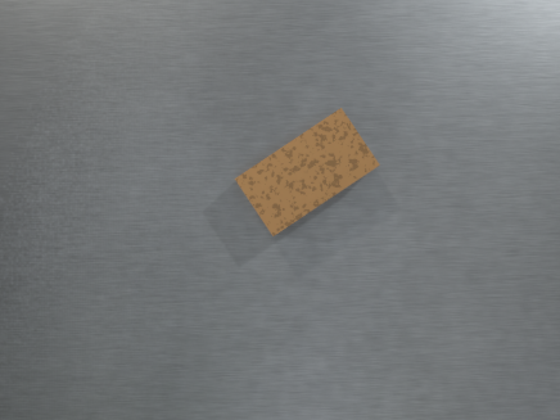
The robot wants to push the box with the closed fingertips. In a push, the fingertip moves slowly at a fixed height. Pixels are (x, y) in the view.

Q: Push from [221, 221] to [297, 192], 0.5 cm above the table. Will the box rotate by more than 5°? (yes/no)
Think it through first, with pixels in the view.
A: In the view, it goes mostly right.
The center of mass is at [306, 172].
The push's line passes below the center of mass.
Pushing right, below the center of mass, turns it counterclockwise.
Answer: yes
